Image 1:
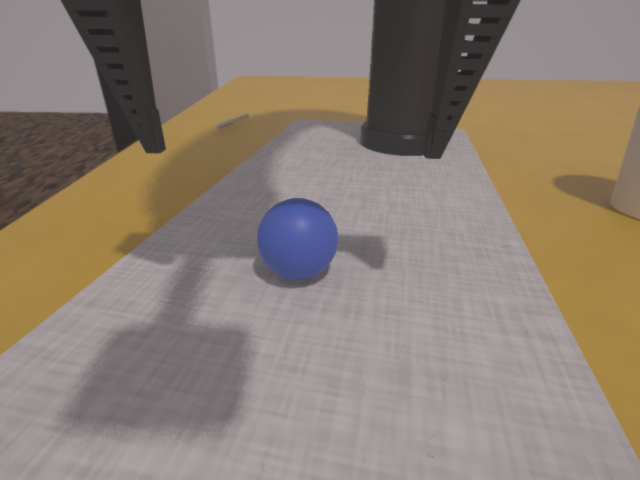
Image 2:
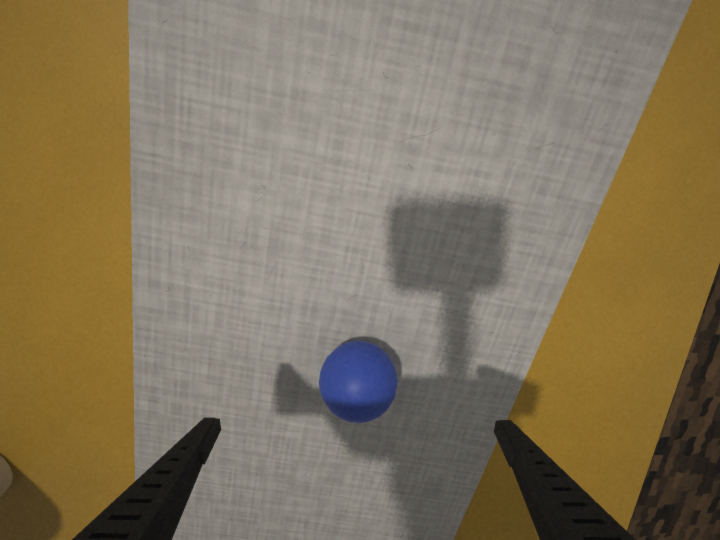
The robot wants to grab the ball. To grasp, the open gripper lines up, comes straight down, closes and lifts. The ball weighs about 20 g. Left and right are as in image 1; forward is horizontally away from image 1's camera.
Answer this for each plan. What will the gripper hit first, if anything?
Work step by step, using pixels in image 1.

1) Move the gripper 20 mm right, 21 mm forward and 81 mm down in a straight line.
Path of the gripper's tip: [293, 154] to [336, 288]
Height above the table: 67 mm to -14 mm
After 72 mm, a finger hits the table at [233, 267].
Answer: The table
